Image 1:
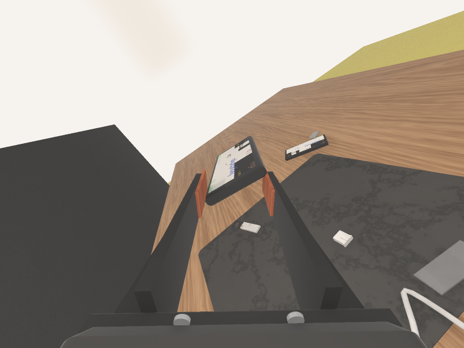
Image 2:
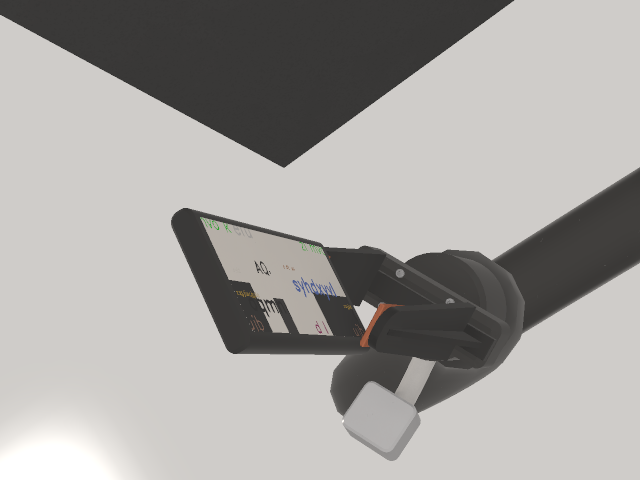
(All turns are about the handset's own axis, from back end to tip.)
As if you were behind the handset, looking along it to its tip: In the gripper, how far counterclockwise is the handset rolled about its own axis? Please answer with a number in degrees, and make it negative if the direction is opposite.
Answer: 31.3
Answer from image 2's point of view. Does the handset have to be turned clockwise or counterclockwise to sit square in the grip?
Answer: counterclockwise
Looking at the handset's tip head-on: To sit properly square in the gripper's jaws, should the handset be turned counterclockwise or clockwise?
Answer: counterclockwise
